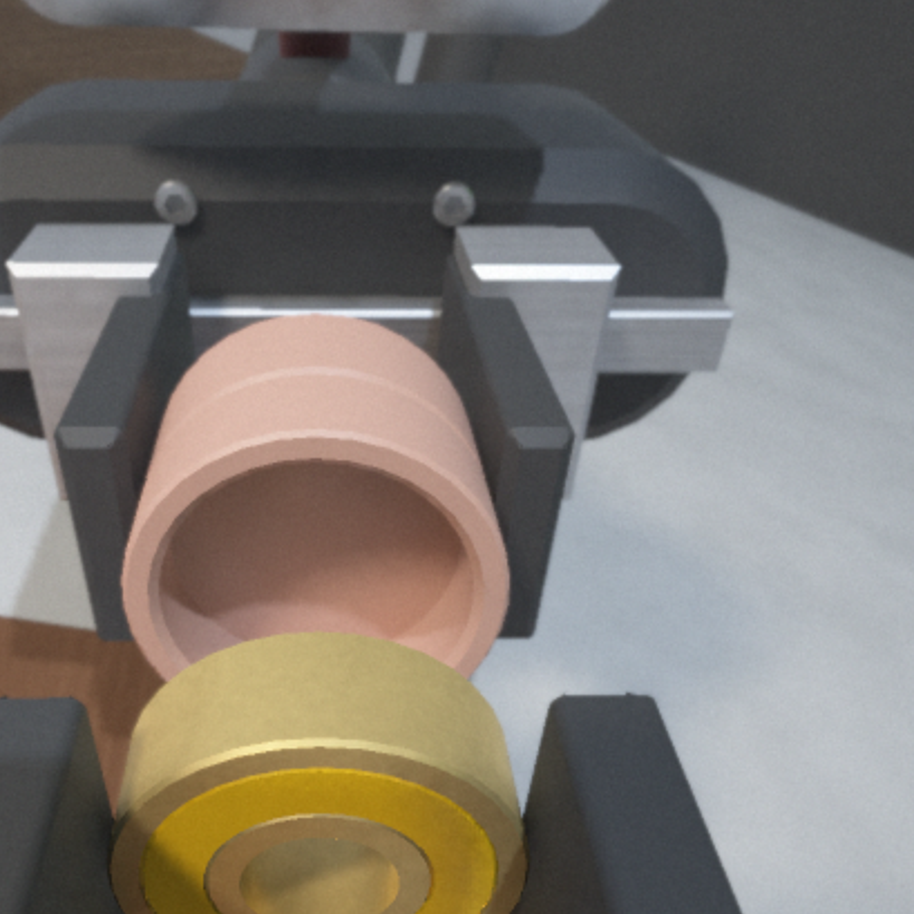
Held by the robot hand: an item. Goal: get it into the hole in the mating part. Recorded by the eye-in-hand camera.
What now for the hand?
It's lined up and straight, so slide it straight in.
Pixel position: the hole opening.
[316, 608]
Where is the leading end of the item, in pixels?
[319, 775]
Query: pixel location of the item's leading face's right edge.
[505, 774]
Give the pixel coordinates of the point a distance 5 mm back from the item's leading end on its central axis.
[319, 836]
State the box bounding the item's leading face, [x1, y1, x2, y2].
[129, 633, 507, 883]
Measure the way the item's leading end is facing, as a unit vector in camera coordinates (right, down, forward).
[-0.02, -0.66, 0.75]
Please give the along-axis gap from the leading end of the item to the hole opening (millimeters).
18.0 mm
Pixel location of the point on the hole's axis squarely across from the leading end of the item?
[317, 776]
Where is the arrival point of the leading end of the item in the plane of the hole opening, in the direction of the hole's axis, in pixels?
[318, 607]
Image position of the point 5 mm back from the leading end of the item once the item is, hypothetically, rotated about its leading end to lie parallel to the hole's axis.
[319, 836]
